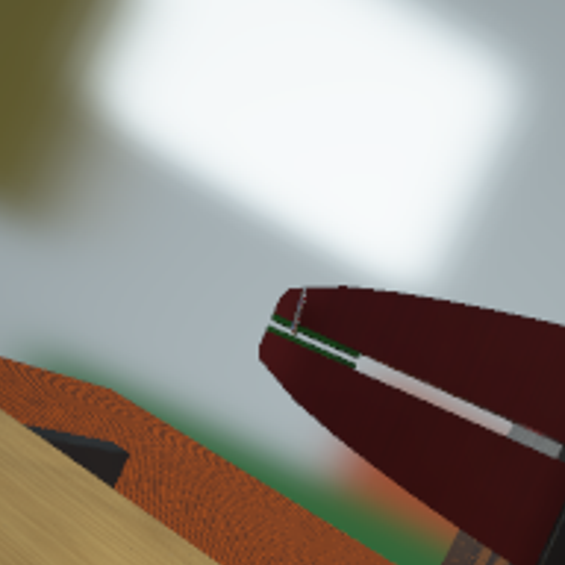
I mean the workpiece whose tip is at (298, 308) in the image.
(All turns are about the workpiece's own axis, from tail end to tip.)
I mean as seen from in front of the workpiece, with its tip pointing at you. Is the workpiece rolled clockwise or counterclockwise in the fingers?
counterclockwise
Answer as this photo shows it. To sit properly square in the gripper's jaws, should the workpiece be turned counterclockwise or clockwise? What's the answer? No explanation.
clockwise
